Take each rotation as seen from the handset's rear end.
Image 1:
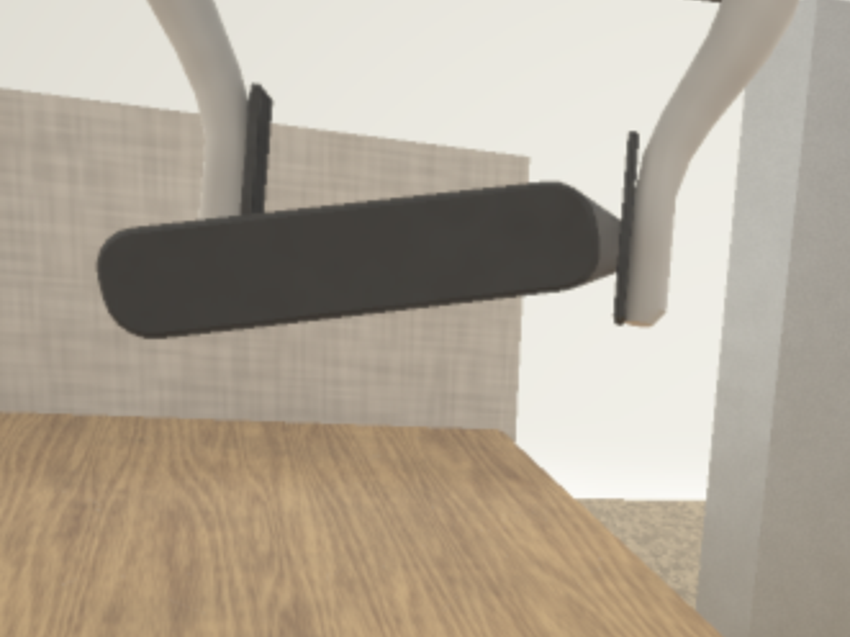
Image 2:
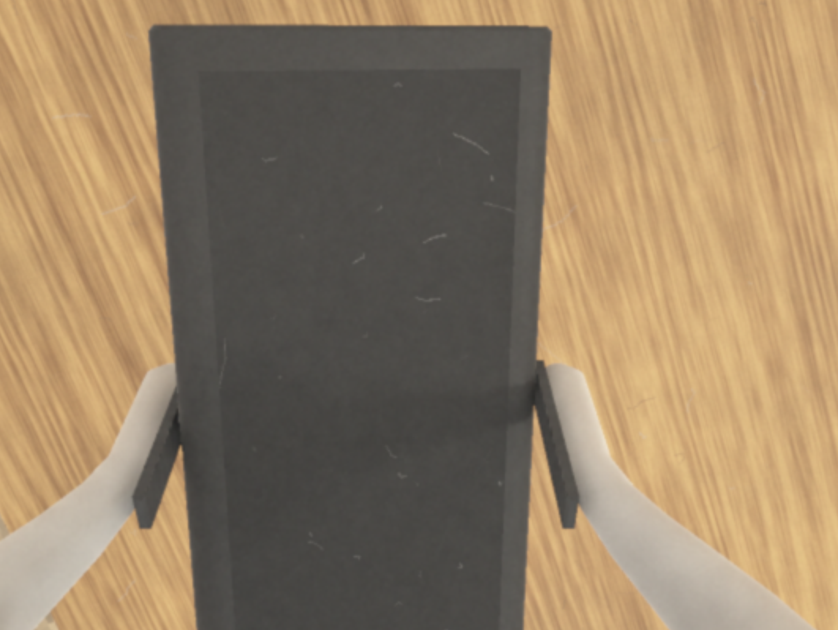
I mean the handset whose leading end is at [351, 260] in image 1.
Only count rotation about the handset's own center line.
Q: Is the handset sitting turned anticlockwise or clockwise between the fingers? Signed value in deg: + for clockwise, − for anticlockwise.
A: 13
